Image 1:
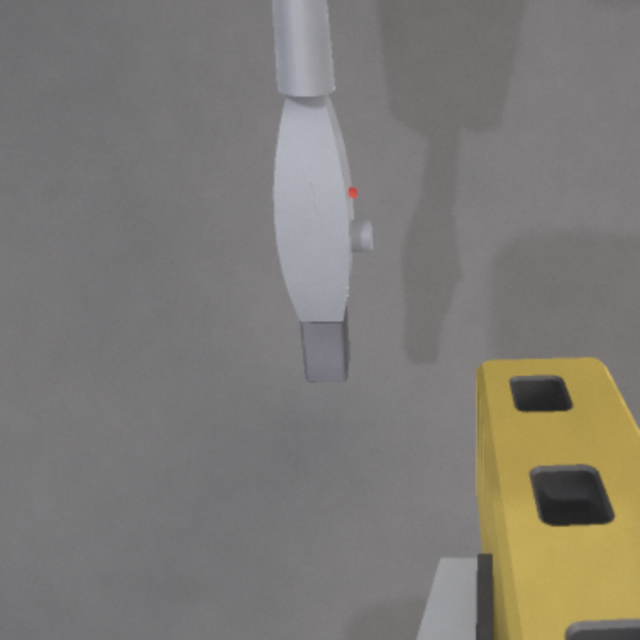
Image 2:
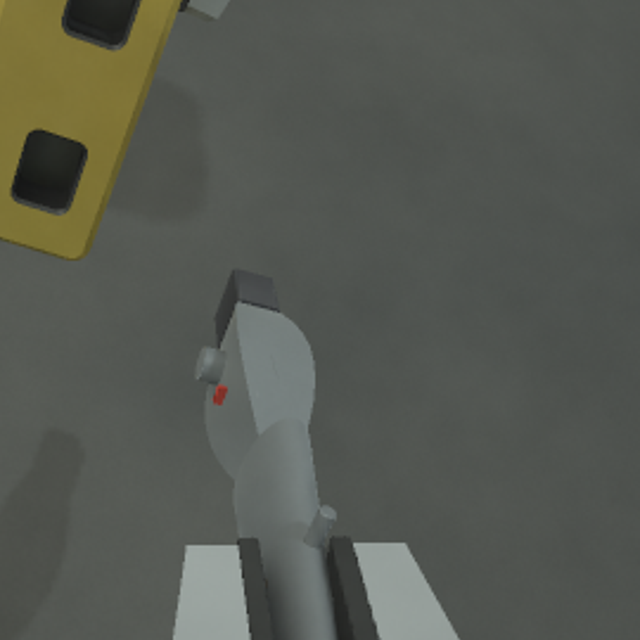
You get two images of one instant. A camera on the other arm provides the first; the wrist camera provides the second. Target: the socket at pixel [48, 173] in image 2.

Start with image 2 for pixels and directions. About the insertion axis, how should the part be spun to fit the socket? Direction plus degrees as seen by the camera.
CW 4°

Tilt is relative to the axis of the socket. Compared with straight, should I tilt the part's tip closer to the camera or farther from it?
Closer to the camera.

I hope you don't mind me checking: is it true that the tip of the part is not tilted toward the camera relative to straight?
Yes

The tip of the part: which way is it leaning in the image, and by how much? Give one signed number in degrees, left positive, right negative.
-2°

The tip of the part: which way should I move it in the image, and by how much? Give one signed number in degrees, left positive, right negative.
2°

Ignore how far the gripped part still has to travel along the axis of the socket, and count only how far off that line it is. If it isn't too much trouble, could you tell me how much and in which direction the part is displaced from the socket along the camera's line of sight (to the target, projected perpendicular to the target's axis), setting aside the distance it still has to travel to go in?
20.6 mm away from the camera

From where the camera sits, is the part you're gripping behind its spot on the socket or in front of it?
Behind

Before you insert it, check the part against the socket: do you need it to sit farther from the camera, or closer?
Closer

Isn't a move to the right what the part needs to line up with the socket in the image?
No

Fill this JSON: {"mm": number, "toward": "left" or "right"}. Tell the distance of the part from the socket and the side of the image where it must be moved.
{"mm": 27.1, "toward": "left"}

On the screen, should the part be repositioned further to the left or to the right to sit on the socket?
It should be repositioned further to the left.
